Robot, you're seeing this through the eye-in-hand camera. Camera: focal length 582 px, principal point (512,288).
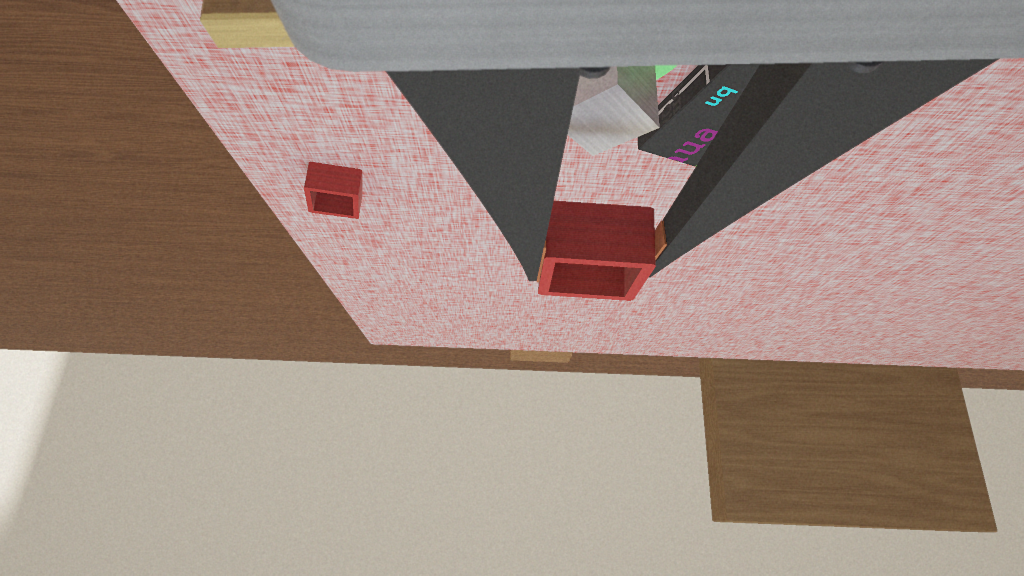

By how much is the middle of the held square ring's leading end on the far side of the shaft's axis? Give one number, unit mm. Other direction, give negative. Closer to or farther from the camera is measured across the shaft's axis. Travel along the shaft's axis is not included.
19.1
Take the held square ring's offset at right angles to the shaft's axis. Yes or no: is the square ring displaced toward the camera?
No
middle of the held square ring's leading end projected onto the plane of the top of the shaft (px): (592,161)
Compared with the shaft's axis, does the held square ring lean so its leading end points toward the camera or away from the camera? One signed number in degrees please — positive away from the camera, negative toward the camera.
-1
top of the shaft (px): (604,123)
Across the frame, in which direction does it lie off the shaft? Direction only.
left
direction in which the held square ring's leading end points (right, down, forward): [0.06, -0.94, 0.35]
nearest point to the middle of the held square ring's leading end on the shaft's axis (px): (606,194)
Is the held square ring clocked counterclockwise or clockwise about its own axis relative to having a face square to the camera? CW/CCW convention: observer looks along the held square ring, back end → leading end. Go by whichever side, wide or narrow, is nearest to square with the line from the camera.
clockwise
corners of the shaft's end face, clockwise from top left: (548,119), (617,84), (659,127), (592,155)
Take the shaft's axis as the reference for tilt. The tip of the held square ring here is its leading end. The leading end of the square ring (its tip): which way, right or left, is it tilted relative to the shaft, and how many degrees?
Right, 2°
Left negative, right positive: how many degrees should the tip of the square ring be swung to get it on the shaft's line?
-2°
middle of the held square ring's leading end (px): (593,227)
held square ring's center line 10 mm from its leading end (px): (592,257)
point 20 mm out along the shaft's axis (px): (605,182)
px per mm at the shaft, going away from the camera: 2.2
